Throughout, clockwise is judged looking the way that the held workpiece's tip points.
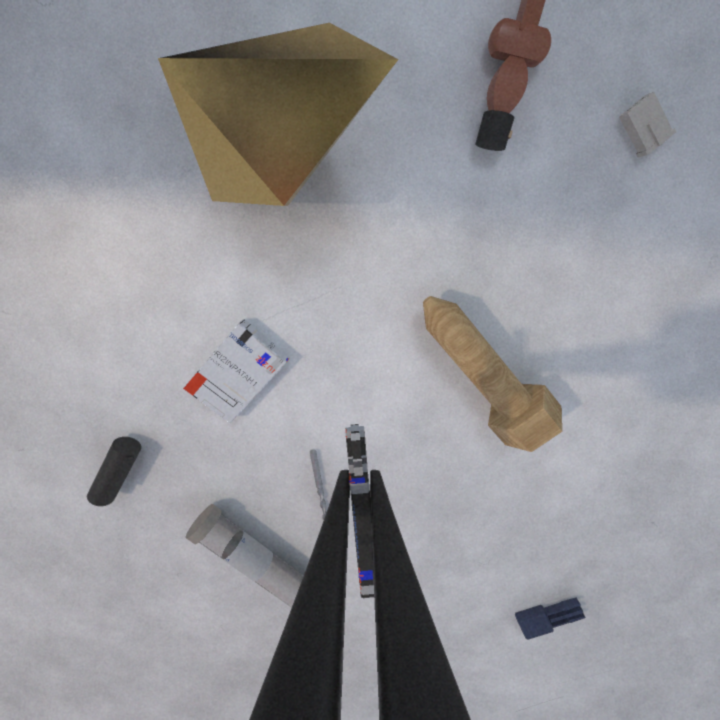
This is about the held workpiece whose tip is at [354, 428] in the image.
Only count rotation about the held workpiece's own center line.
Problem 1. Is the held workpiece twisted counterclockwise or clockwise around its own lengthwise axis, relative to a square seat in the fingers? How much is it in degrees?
3° clockwise
